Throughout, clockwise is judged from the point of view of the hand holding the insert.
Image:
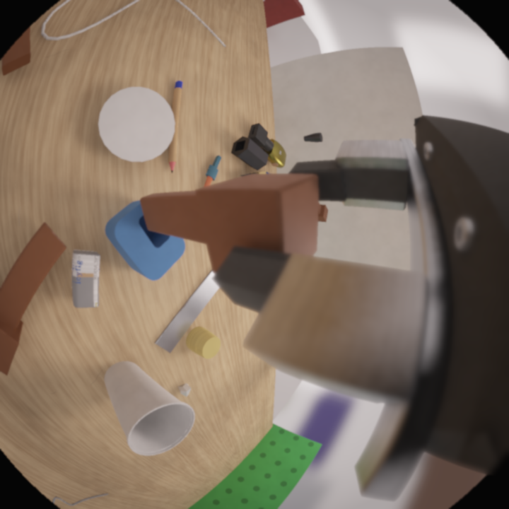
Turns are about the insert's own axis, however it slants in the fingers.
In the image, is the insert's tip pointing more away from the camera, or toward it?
Away
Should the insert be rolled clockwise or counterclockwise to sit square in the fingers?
Counterclockwise
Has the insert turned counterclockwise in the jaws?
No
